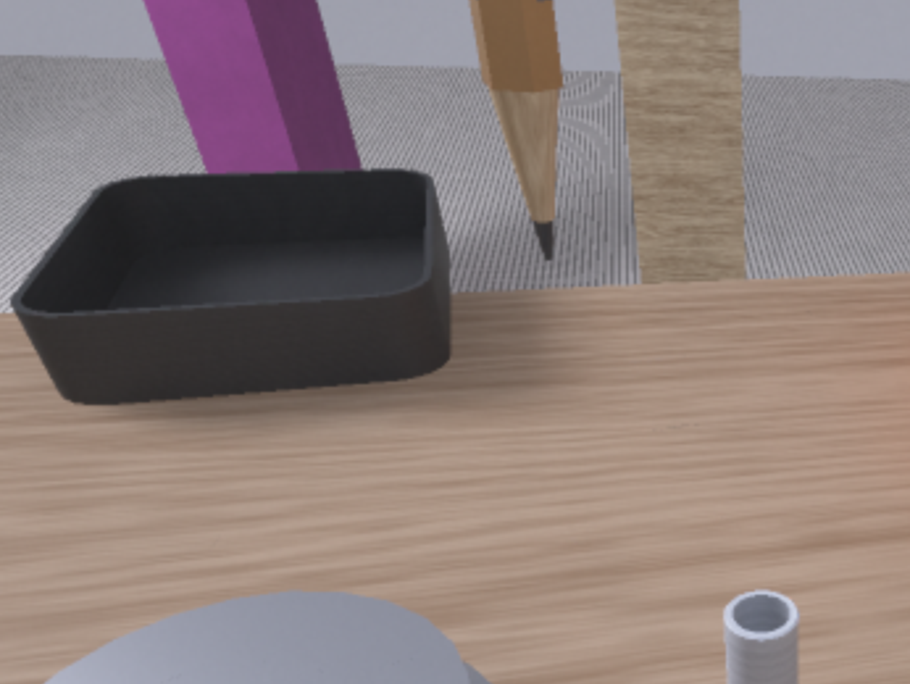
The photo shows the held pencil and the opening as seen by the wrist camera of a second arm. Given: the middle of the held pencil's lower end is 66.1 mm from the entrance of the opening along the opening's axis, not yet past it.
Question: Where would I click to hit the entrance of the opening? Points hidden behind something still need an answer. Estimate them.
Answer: (761, 613)
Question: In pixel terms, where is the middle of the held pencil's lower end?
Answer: (548, 258)
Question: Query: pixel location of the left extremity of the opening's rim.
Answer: (732, 615)
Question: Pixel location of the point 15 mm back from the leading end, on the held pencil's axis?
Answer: (532, 149)
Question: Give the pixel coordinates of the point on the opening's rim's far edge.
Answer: (758, 594)
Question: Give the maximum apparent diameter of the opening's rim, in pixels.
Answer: 58
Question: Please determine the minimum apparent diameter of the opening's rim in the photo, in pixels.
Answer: 38
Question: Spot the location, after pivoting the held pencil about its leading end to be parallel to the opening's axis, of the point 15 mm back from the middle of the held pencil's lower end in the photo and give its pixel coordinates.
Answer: (531, 150)
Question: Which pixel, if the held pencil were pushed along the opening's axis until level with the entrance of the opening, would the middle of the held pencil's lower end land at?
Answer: (602, 599)
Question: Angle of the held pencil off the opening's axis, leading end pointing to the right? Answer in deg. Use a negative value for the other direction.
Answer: 0
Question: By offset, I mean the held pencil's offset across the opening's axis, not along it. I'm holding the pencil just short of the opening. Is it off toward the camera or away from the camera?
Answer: It's off away from the camera.
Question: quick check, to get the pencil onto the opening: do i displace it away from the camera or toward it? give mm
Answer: toward the camera, 8 mm
